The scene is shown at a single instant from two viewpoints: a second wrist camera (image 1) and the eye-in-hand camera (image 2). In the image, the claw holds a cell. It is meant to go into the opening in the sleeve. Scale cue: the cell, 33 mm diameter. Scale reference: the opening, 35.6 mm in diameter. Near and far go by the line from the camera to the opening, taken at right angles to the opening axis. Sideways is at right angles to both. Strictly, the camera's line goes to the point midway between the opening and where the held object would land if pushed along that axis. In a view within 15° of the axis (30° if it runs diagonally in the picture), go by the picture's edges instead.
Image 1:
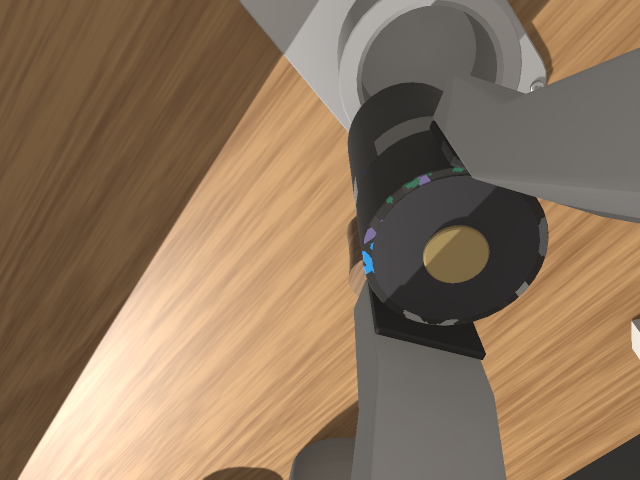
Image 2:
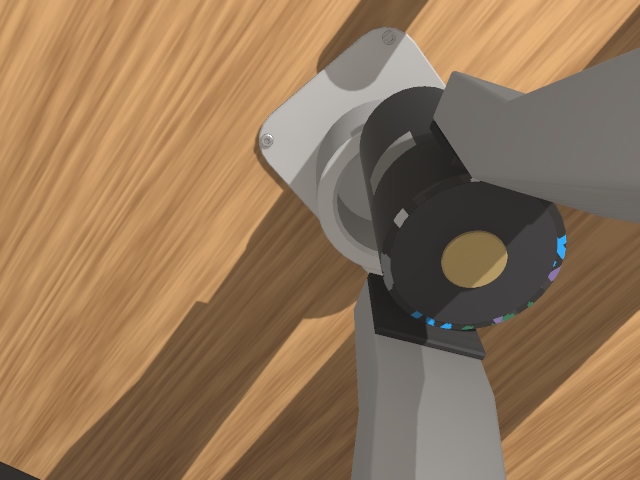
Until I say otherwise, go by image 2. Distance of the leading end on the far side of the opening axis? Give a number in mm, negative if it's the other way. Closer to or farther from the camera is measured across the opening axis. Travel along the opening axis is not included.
-13
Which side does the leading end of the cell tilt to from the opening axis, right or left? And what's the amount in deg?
Right, 2 deg
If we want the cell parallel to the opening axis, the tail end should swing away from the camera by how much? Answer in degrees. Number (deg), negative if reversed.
-2
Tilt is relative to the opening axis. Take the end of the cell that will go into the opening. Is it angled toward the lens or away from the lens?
Toward the lens
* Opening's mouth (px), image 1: x=429, y=79
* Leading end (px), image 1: x=406, y=142
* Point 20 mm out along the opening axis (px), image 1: x=443, y=102
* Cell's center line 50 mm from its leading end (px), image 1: x=442, y=224
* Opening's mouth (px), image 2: x=397, y=201
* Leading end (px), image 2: x=418, y=145
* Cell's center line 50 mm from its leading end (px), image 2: x=459, y=229
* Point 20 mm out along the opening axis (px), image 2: x=408, y=230
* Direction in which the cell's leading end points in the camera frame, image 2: [0.00, -0.48, 0.88]
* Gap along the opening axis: 1 mm
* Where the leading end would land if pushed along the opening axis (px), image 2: x=417, y=144
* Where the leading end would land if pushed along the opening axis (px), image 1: x=406, y=141
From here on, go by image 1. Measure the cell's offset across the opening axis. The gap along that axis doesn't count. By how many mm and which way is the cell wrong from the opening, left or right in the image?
12 mm left
